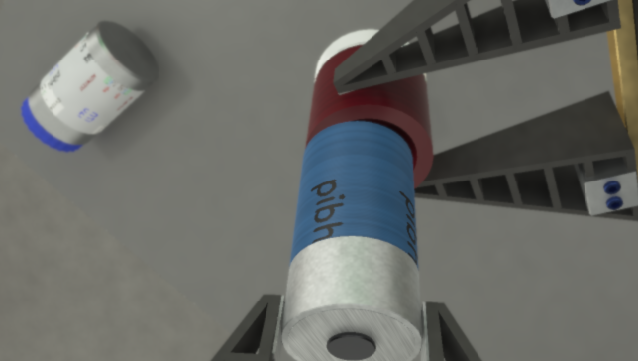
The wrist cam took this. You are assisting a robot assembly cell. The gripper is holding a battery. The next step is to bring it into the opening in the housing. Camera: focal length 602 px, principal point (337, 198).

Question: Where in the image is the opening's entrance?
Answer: (368, 157)

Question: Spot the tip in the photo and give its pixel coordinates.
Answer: (357, 162)

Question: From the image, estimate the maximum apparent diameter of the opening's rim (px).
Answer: 96

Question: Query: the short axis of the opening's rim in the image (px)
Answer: 74

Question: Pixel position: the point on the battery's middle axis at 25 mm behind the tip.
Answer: (355, 226)

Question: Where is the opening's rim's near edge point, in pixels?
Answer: (370, 118)

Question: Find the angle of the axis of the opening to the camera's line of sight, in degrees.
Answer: 40.3

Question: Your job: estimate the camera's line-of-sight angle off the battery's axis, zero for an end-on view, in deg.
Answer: 43.8

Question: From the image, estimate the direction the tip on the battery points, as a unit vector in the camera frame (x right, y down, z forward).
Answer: [0.05, -0.73, 0.68]

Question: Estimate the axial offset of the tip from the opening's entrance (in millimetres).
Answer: 22.3

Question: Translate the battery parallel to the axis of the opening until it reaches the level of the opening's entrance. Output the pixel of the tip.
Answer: (359, 118)

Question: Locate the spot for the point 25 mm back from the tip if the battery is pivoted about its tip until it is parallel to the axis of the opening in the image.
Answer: (355, 222)

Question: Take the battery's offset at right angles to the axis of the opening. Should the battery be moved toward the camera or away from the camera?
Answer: away from the camera

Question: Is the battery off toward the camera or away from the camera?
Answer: toward the camera

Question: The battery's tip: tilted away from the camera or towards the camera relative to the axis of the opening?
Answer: Towards

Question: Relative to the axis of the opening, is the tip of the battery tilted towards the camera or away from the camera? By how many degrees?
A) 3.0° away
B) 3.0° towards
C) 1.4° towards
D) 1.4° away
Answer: B
